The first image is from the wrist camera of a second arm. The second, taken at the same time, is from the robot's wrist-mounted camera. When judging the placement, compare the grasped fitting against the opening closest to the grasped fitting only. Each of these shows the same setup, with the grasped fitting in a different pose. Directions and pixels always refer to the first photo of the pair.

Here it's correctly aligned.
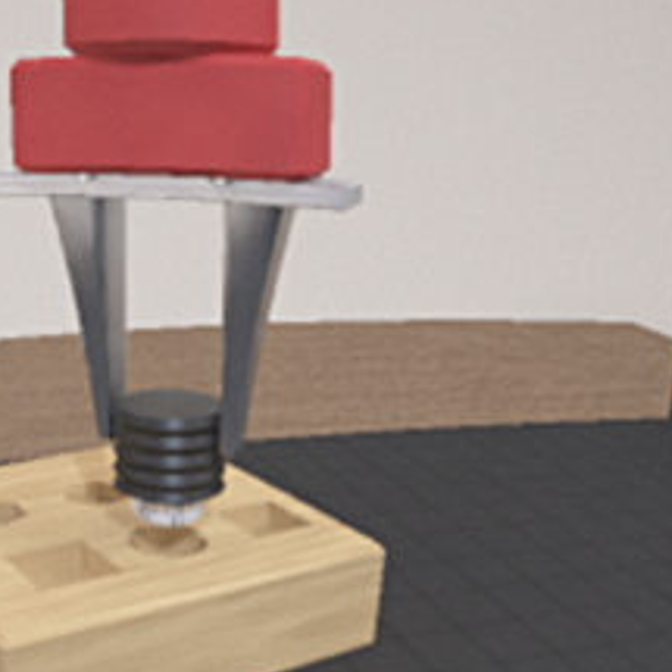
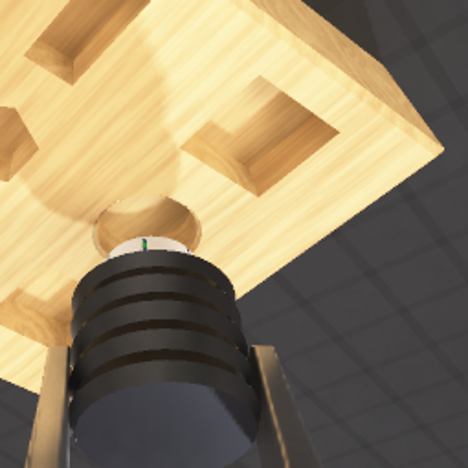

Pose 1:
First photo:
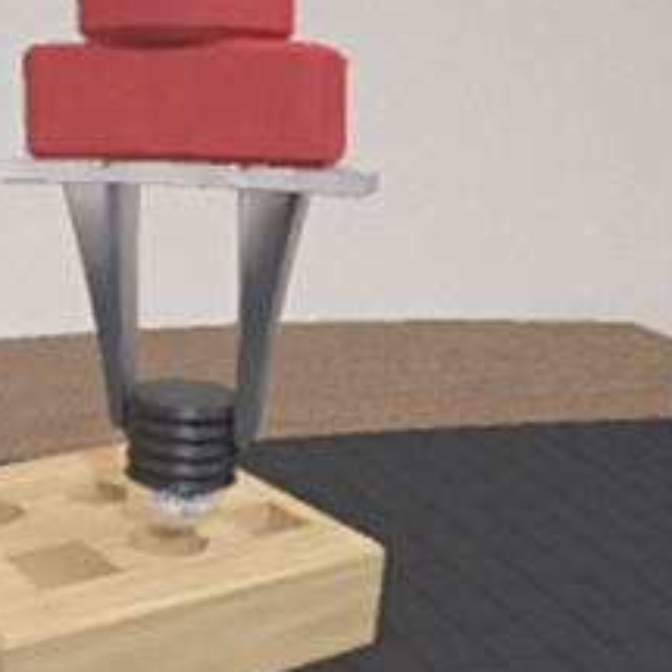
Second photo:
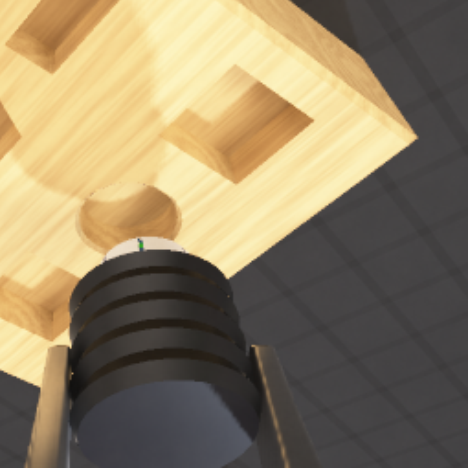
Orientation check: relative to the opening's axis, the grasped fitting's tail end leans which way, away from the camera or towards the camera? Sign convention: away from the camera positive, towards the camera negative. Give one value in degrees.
0
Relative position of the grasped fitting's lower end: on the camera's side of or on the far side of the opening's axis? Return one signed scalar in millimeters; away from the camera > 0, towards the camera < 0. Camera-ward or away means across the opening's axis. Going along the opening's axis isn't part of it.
-1.2
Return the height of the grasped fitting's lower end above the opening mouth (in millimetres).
12.0

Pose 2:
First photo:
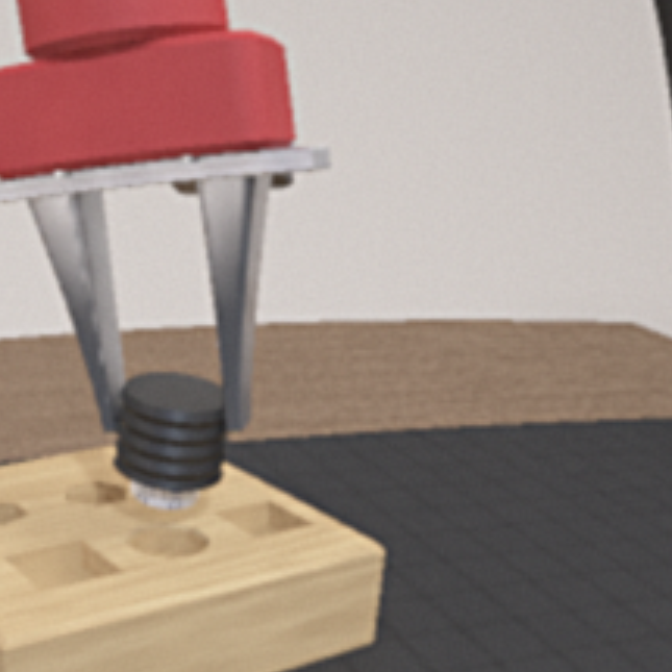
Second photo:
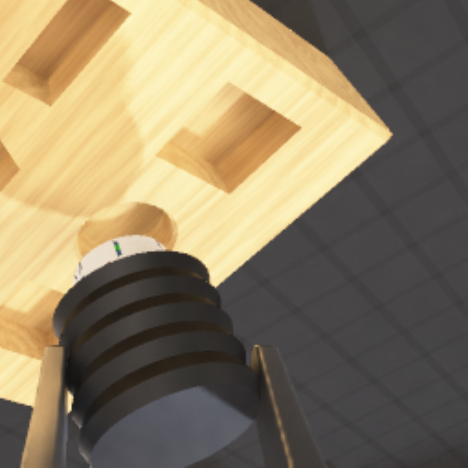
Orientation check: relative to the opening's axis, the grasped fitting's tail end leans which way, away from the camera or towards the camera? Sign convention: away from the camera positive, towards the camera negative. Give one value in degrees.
-6
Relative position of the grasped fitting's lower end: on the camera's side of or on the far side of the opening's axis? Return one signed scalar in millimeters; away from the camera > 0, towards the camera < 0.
6.9
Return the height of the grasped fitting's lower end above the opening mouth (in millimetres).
11.2

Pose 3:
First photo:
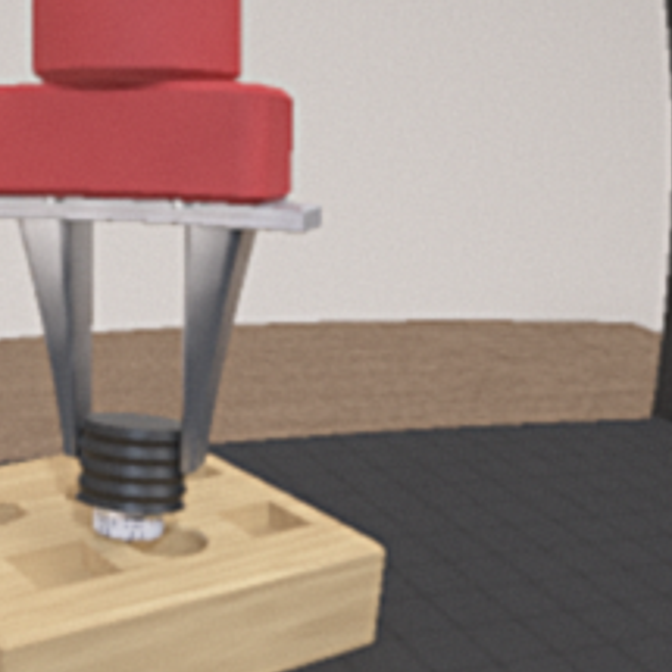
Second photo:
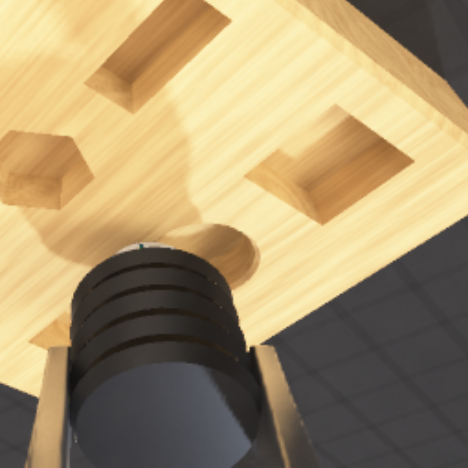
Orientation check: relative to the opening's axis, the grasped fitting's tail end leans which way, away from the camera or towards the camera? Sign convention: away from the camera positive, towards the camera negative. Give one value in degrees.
9
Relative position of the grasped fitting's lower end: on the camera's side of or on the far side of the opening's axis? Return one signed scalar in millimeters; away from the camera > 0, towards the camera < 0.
1.5
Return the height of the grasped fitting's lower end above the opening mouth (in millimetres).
2.0
